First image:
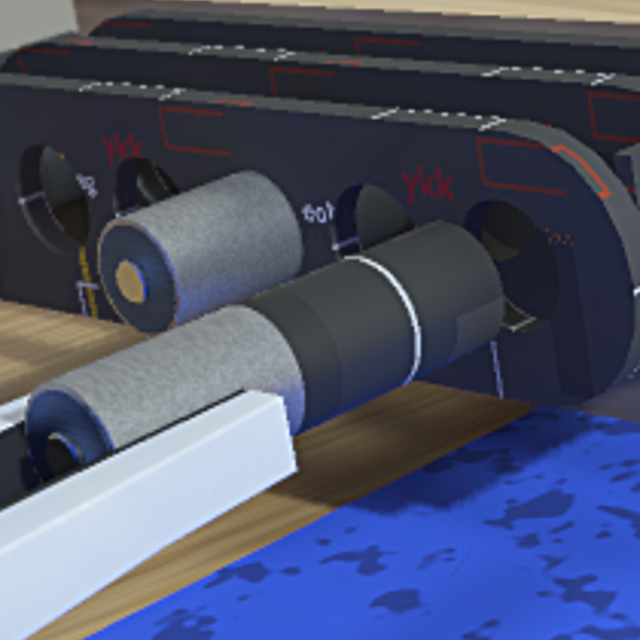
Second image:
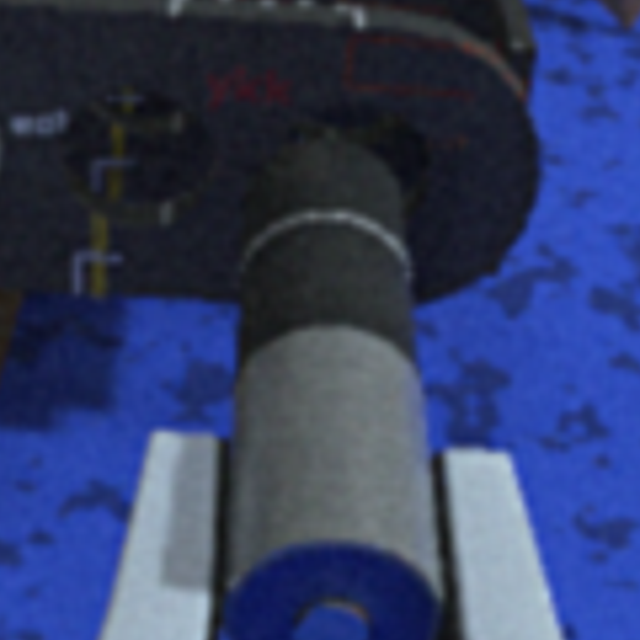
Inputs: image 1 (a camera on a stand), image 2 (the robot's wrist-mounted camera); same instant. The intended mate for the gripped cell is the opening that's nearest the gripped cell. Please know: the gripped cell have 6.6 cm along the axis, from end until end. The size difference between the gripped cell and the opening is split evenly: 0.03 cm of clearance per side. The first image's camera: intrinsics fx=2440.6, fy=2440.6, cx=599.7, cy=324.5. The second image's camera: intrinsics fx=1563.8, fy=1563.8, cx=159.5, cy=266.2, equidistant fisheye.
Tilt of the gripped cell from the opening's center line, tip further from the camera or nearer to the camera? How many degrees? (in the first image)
0°

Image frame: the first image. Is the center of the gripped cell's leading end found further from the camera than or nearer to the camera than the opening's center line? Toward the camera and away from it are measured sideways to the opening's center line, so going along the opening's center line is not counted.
further

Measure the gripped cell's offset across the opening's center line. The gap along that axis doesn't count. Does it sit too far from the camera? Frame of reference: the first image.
Yes.
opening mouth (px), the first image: (507, 266)
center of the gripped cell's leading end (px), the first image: (456, 285)
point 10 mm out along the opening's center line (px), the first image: (456, 289)
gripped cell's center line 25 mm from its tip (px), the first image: (321, 345)
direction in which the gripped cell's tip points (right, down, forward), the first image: [0.65, -0.32, 0.69]
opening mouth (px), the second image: (353, 173)
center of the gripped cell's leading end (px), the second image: (322, 207)
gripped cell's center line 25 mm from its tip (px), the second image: (326, 335)
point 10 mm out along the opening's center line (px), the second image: (356, 219)
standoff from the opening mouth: 6.3 mm
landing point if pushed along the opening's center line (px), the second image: (321, 179)
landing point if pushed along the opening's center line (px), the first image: (488, 270)
